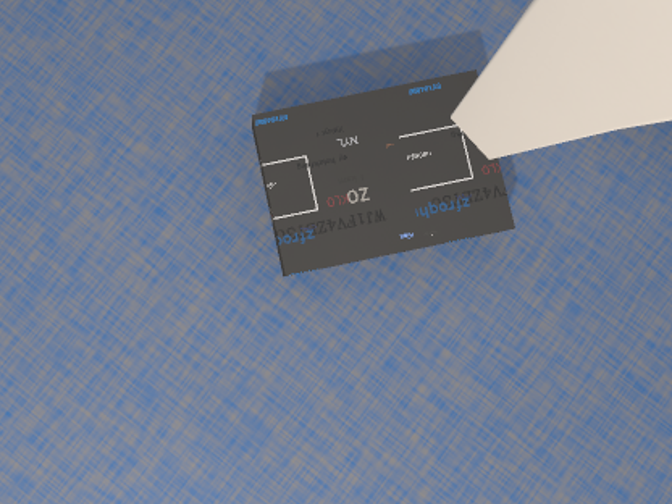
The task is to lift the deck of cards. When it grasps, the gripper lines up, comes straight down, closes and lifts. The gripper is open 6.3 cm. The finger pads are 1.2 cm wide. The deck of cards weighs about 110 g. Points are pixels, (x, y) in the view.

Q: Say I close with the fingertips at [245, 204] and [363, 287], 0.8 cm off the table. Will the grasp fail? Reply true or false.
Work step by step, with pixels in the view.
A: Way in: clear.
The fingers overlap it by 1.1 cm from their tips.
They meet a corner or a slope.
That's too steep for friction to hold.
Answer: true
